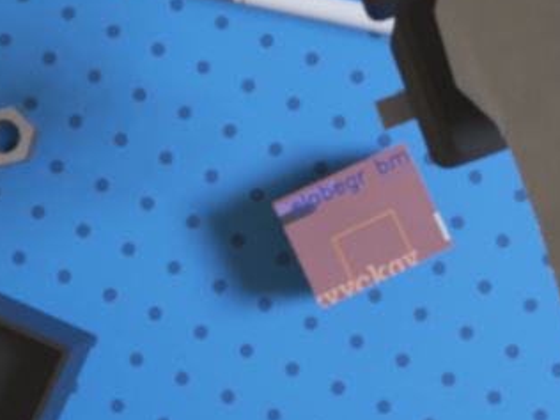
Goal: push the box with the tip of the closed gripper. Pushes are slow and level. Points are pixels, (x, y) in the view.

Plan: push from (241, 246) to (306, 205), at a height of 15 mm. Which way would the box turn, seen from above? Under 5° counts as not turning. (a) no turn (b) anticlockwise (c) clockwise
c

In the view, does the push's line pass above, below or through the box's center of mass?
Above it

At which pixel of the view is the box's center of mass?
(362, 223)

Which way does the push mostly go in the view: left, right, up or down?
right
